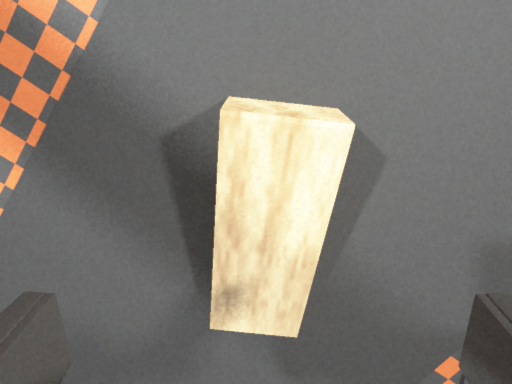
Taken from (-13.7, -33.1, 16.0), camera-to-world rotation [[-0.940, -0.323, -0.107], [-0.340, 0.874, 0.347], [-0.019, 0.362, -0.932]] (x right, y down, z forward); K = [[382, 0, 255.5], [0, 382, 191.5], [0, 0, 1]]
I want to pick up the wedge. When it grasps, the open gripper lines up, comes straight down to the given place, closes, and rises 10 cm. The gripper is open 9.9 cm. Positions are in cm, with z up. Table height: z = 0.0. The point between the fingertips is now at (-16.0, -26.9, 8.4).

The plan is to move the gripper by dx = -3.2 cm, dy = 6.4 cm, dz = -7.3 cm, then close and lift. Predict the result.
The fingers miss it, and close on air.

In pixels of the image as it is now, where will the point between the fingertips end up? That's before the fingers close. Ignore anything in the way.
(280, 342)

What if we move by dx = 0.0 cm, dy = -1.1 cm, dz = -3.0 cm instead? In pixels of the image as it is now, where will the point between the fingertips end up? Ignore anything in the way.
(275, 237)

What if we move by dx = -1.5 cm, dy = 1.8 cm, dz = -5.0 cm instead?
(283, 285)

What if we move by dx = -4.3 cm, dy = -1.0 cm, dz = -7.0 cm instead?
(366, 225)
